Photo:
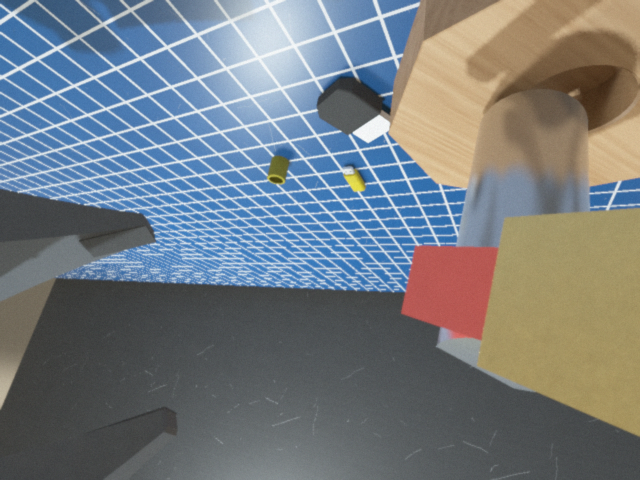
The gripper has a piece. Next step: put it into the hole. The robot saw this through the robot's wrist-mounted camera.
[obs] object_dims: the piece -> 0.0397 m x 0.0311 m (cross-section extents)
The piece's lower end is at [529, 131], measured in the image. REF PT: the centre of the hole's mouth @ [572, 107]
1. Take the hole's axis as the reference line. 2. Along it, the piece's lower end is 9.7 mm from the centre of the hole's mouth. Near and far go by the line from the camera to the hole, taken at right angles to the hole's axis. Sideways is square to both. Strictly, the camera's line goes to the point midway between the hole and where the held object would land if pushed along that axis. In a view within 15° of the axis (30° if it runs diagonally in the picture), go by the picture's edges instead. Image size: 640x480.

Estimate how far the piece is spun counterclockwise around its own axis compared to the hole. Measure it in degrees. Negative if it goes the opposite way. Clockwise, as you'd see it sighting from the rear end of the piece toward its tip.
2
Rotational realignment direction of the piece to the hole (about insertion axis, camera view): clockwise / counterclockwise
clockwise
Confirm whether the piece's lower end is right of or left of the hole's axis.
left
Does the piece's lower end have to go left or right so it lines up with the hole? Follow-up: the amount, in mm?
right, 15.5 mm
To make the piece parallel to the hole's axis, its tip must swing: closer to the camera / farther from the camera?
closer
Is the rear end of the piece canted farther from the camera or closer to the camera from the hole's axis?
closer
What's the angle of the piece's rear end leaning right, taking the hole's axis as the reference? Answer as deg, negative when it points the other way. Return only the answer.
-4
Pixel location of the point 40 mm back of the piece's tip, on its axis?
[522, 203]
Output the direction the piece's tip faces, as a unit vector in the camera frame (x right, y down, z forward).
[0.34, -0.81, 0.47]
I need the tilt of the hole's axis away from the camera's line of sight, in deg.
51°
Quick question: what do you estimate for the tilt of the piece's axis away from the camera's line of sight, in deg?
40°
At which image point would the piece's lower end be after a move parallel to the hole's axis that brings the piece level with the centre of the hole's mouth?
[528, 112]
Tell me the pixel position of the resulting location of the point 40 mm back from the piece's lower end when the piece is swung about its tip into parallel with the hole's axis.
[533, 216]
